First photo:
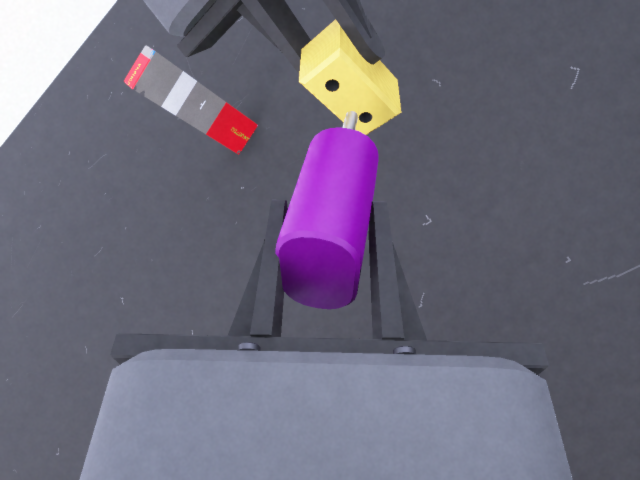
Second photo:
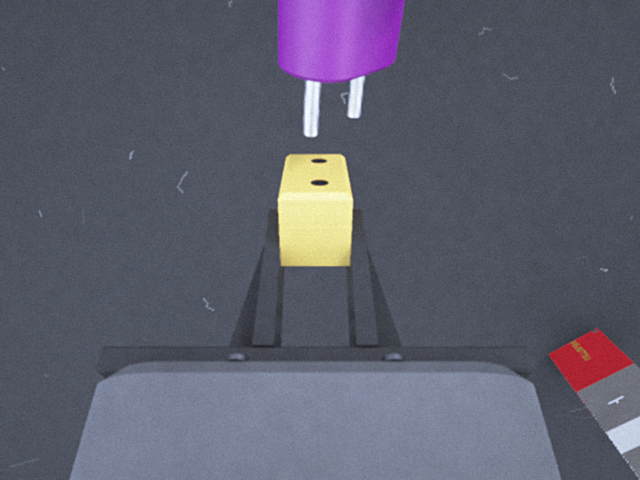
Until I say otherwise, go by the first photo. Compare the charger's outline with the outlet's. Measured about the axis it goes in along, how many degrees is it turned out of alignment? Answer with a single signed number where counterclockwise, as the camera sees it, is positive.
-42 degrees
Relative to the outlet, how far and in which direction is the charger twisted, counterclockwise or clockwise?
It's twisted 42° clockwise.
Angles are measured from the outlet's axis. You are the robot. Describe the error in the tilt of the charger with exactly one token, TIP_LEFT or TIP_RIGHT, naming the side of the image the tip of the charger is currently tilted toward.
TIP_RIGHT
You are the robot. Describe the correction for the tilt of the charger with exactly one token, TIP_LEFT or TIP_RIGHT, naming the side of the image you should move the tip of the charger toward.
TIP_LEFT
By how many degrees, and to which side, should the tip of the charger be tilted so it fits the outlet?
9° to the left
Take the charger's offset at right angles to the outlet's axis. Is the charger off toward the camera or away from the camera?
away from the camera
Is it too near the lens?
No
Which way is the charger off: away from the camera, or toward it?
away
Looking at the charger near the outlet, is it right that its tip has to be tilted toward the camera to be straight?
Yes
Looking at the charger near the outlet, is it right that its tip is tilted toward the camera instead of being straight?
No
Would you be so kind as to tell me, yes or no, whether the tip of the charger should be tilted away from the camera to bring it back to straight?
No
